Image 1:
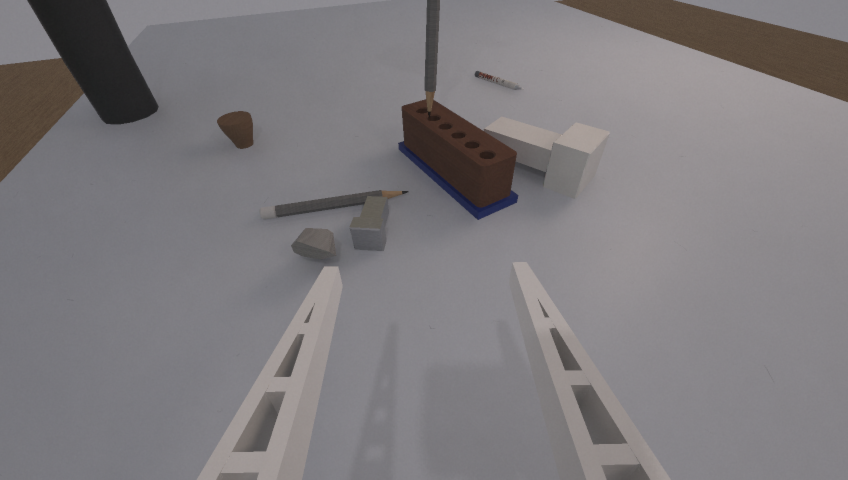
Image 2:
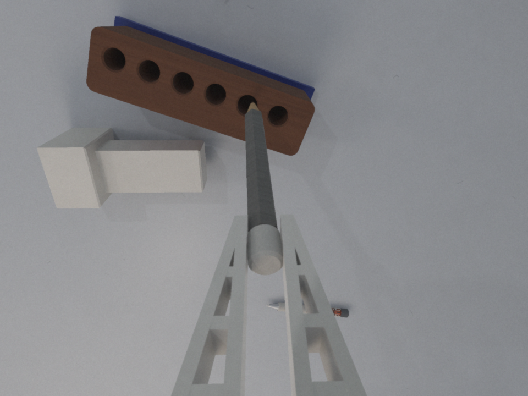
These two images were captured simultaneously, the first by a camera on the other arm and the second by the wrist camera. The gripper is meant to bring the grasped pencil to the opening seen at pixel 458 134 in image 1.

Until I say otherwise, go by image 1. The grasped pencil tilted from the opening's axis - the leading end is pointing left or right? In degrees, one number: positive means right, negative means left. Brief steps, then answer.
Leading end at (429, 117)
50 mm back along its center line: (431, 58)
If it were straight, that would be at (427, 60)
The difference has a component of 3.2 px right
At about 1.18 px/mm, that's 3.2 / 1.18 = 2.7 mm
Its tail end leans asin(2.7 / 50) = 3° that way, so its leading end points left
Answer: -3
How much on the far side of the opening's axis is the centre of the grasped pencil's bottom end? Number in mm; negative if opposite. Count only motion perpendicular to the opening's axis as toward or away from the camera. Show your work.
Image 1: leading end at (429, 117), opening at (458, 134)
Image 2: leading end at (252, 101), opening at (182, 83)
Let g be the gap along the axis, d the offset away from image 1's camera, and s the offset to the right in image 1
s ≈ -26.0 mm
In image 1 it looks 15.0 mm out along the axis: 0.89 g + 0.46 d + 0.02 s = 15.0
In image 2 it looks 32.2 mm across the axis (down is positive): 1.0 d + 0.04 s = 32.2
Solving: g = 0.3 mm, d = 33.2 mm
Answer: 33.2
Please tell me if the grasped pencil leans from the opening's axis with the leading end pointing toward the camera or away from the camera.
toward
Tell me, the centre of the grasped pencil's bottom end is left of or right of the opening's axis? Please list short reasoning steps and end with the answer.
Leading end at (429, 117), opening at (458, 134)
Gap along the axis ≈ 0.2 mm
Pushed straight in, it lands at (429, 117)
Its miss has a component of 28.9 px left
Scale that way ≈ 1.11 px/mm
Offset = 28.9 / 1.11 = 26.0 mm
Answer: left
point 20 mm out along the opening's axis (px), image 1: (458, 112)
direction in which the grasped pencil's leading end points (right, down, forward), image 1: [-0.03, 0.82, 0.58]
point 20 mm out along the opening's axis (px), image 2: (175, 89)
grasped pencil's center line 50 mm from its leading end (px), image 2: (255, 139)
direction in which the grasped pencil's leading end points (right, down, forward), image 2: [-0.06, -0.59, 0.81]
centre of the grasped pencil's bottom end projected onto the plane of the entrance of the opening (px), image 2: (252, 101)
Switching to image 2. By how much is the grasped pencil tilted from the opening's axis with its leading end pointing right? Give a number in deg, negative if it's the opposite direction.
-3
